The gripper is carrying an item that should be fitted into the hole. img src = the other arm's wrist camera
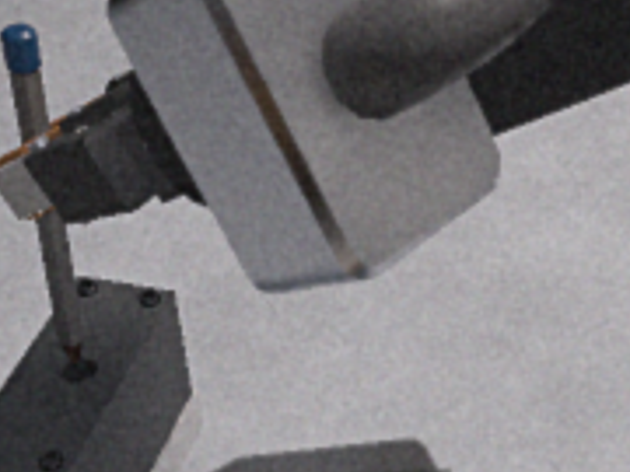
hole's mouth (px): [79, 369]
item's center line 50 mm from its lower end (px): [48, 206]
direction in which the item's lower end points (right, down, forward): [0.01, 0.80, 0.61]
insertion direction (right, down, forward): [0.04, 0.73, 0.68]
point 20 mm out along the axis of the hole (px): [64, 313]
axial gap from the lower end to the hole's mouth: 0.2 mm
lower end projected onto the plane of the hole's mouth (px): [76, 368]
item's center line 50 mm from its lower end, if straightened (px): [36, 218]

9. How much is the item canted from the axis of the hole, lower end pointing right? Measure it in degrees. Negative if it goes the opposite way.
-4

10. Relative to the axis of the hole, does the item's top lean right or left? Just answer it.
right

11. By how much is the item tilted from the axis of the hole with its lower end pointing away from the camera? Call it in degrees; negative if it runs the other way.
-5

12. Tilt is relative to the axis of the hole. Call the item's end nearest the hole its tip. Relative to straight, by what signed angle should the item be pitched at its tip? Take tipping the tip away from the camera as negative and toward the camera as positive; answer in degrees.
-5°

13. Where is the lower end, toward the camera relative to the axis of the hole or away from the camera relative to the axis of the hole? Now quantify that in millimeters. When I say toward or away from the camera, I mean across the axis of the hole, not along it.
away, 0.5 mm
